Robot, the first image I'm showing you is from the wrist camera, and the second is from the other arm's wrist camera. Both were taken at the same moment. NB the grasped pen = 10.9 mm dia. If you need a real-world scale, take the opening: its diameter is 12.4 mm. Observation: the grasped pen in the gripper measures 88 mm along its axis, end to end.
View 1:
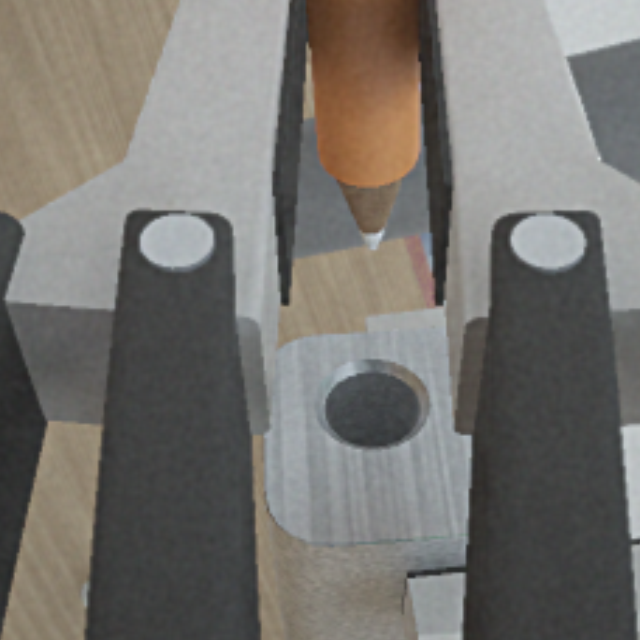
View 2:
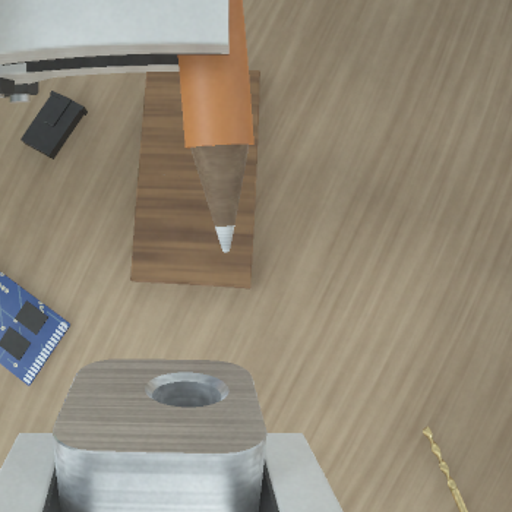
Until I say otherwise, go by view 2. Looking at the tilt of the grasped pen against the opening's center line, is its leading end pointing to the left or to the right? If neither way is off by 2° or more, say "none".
Right

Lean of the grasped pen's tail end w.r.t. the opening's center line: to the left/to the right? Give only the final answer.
Left

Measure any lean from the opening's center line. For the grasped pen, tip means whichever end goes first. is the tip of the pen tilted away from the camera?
no

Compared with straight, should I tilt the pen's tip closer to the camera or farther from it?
Farther from the camera.

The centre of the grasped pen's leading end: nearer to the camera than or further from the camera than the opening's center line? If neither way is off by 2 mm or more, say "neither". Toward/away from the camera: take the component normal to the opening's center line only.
neither

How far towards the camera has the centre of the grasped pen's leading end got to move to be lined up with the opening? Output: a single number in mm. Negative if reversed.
0
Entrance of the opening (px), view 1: [372, 403]
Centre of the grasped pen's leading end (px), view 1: [372, 246]
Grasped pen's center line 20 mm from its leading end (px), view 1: [368, 132]
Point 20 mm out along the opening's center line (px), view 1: [373, 310]
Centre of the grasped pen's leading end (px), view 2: [226, 251]
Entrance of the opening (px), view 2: [186, 388]
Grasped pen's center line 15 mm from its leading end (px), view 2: [220, 160]
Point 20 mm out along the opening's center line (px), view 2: [189, 278]
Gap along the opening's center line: 25 mm
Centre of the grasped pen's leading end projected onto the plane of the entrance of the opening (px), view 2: [220, 390]
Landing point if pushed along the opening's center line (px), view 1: [371, 367]
